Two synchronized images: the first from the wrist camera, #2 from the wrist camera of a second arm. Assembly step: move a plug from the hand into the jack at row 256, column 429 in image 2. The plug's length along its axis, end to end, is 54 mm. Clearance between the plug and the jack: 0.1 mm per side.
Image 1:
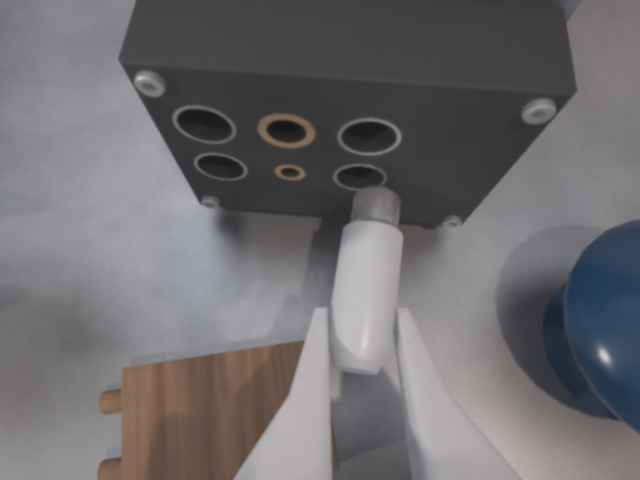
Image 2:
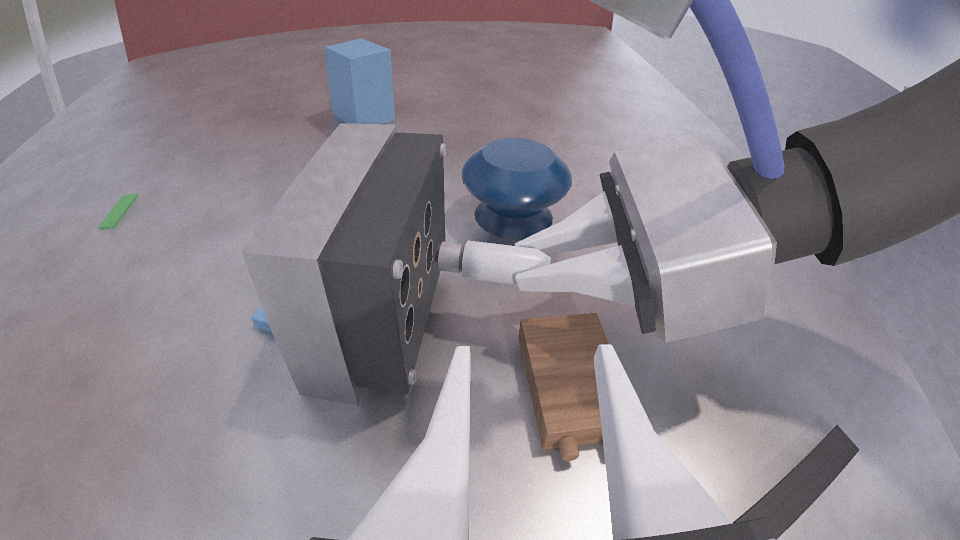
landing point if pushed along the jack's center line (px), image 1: (378, 186)

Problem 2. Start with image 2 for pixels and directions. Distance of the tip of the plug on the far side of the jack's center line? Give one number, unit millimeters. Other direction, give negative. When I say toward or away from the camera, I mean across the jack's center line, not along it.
7.5

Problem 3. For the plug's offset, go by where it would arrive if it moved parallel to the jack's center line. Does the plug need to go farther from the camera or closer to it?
Closer to the camera, by 7.5 mm.
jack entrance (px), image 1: (360, 178)
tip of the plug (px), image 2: (437, 255)
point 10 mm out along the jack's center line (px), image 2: (450, 258)

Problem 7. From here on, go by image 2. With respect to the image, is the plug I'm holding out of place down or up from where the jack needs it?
up

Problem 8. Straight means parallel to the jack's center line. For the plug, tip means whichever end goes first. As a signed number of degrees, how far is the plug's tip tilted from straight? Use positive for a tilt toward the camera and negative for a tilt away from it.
-5°

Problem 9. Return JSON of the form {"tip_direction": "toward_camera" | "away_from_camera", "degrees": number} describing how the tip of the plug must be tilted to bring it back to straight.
{"tip_direction": "toward_camera", "degrees": 5}
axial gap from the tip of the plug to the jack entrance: 2.6 mm
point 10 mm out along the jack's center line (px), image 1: (358, 207)
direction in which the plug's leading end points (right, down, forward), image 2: [-0.98, -0.13, 0.16]
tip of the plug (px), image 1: (378, 193)

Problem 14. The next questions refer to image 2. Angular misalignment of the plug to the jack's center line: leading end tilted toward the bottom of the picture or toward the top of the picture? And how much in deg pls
up, 2°
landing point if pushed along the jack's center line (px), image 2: (432, 255)
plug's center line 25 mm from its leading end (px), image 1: (368, 268)

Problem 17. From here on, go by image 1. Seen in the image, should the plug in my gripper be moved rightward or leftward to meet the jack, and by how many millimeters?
Leftward, 5.7 mm
